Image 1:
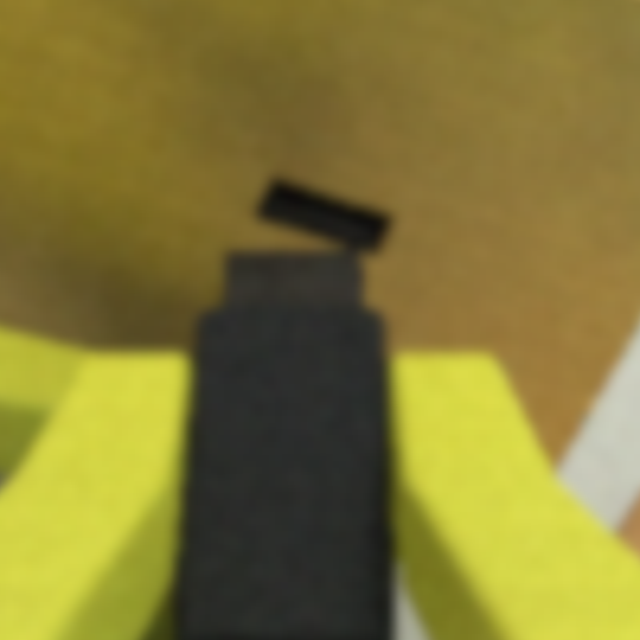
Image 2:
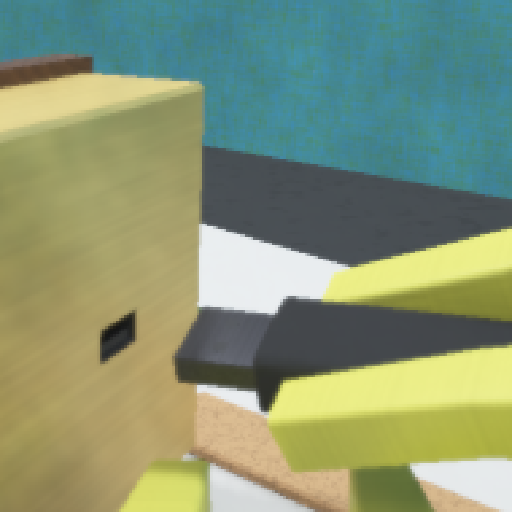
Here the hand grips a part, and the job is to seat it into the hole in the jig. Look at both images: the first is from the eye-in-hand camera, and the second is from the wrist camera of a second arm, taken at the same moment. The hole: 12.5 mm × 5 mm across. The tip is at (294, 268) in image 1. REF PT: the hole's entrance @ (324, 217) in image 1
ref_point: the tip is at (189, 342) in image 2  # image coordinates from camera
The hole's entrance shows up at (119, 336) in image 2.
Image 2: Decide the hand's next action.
Roll the part 21.2 degrees clockwise, as seen from its rear end. Move the part 4 mm farther from the camera. Then slide it straight in.
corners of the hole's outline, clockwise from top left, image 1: (271, 175), (397, 216), (376, 257), (252, 217)
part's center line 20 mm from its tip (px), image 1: (290, 411)
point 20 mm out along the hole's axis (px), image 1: (325, 349)
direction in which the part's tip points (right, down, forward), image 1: [0.01, -0.49, 0.87]
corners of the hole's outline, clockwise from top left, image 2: (100, 331), (136, 308), (136, 340), (100, 365)
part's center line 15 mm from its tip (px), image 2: (293, 356)
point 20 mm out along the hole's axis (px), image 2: (250, 354)
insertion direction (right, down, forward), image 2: [-0.96, -0.12, 0.26]
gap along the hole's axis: 12 mm
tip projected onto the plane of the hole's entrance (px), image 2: (108, 331)
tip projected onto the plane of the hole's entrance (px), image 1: (295, 191)

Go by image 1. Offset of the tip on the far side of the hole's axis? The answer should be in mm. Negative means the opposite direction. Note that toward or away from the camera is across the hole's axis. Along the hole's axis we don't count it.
-3

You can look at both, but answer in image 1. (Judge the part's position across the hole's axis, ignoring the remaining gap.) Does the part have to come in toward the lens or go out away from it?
out

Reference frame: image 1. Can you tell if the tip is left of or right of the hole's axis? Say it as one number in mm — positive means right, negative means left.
-3
